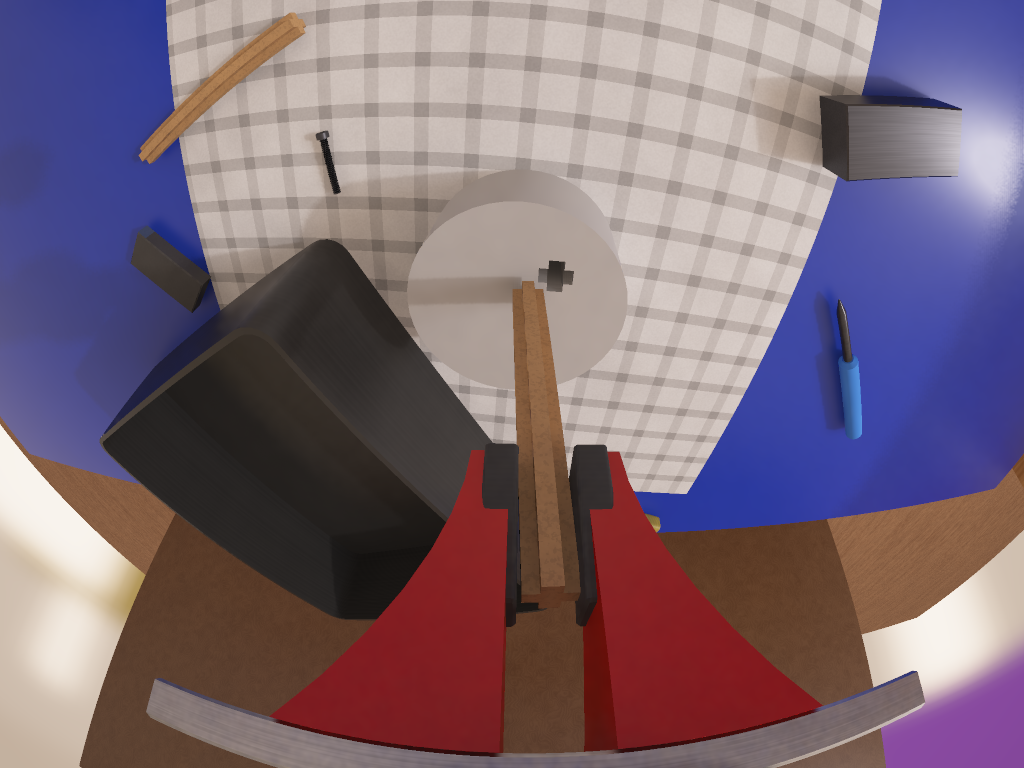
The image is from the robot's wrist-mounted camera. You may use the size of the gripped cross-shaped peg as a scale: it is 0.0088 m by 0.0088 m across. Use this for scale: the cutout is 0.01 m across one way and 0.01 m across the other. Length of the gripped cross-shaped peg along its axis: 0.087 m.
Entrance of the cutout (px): [555, 276]
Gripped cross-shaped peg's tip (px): [527, 294]
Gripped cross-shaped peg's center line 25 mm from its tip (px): [532, 345]
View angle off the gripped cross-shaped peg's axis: 30 deg
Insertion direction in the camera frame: [0.07, -0.66, 0.75]
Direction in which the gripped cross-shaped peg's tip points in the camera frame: [-0.02, -0.65, 0.76]
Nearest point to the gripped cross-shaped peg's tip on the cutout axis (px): [555, 280]
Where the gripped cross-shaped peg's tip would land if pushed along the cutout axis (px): [528, 289]
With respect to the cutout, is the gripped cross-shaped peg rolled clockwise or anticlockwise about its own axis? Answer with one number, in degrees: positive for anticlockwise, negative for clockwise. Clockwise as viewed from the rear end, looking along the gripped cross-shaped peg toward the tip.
+2
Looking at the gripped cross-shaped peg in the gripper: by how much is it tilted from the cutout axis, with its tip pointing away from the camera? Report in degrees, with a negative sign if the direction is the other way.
+1
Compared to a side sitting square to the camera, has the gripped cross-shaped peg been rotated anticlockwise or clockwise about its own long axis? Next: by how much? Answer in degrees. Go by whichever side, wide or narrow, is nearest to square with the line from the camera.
6 deg clockwise
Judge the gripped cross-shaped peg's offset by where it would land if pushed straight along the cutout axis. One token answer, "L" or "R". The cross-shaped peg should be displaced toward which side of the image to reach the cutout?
R
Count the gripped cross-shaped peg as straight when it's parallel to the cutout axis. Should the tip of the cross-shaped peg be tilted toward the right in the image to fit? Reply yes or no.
yes
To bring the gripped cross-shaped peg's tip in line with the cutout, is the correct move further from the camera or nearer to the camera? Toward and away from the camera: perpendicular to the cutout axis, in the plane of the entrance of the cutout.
Nearer
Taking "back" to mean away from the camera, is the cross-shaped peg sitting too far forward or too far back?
too far back
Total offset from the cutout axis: 0.91 cm
